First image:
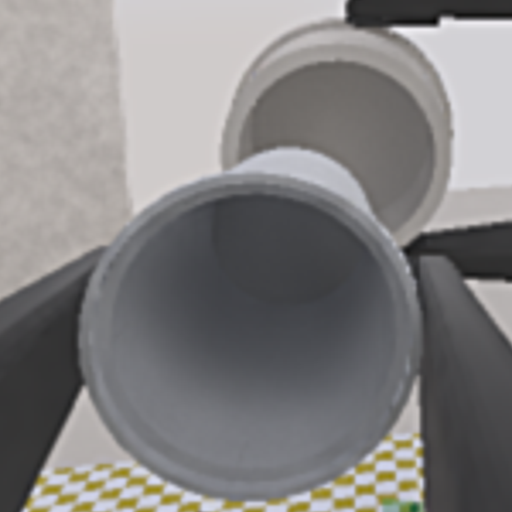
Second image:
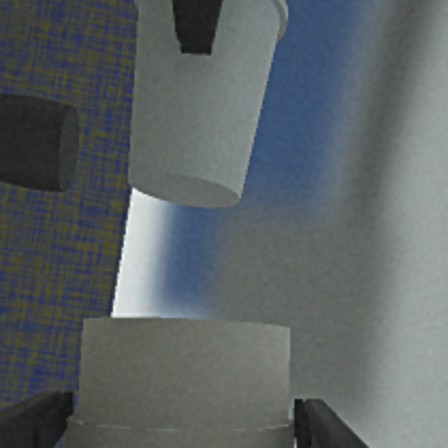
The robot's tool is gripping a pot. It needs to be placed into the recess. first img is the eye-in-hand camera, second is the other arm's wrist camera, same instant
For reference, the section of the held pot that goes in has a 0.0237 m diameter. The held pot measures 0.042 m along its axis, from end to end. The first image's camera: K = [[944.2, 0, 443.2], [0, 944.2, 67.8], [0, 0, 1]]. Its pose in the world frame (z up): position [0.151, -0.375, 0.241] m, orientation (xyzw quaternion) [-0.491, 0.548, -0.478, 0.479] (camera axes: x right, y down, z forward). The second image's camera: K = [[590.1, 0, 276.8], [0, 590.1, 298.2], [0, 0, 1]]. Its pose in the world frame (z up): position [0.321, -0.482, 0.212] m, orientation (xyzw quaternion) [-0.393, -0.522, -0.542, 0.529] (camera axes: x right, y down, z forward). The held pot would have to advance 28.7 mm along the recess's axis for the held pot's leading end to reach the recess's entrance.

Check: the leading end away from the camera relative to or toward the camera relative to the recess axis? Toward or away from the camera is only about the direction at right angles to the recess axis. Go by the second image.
away
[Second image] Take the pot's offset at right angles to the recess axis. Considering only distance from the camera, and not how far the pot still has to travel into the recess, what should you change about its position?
Move it closer to the camera
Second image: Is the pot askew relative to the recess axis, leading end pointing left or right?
left
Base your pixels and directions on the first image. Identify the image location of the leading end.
[289, 229]
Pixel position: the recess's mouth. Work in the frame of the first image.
[337, 157]
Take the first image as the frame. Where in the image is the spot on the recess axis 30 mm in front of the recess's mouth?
[327, 214]
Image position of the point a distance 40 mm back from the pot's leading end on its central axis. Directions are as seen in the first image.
[255, 331]
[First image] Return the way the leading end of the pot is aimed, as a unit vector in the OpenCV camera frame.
[-0.08, -0.09, 0.99]
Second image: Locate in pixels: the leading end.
[184, 191]
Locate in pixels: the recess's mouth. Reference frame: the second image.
[189, 325]
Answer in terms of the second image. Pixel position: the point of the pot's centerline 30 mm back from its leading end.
[204, 58]
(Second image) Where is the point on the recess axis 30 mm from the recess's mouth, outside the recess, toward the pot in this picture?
[197, 178]
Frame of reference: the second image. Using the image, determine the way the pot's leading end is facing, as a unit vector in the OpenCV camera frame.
[-0.13, 0.99, -0.11]
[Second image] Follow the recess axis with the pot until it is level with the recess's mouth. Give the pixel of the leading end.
[177, 326]
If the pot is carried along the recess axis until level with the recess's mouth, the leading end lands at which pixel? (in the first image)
[305, 172]
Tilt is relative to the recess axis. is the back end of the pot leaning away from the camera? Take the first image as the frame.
no
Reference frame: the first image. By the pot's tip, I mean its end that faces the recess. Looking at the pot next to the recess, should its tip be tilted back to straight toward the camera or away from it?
Its tip should be tilted back toward the camera.
